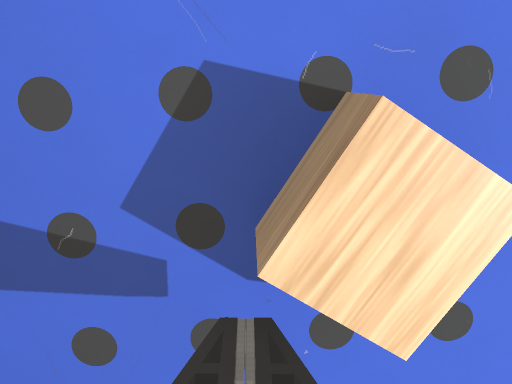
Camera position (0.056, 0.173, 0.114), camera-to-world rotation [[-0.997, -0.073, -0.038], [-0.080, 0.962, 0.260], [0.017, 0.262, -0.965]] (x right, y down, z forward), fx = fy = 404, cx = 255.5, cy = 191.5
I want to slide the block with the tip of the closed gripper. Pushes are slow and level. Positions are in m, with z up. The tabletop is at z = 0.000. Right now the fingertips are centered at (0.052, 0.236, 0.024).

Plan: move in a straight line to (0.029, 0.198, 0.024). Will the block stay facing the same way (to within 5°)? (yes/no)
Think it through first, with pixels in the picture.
The push goes from (245, 338) to (356, 201).
In the picture, it goes mostly up.
The center of mass is at (374, 217). Projected to the push's height, it's at (385, 229).
The push's line passes left of the center of mass.
Pushing up, left of the center of mass, turns it clockwise.
Answer: no
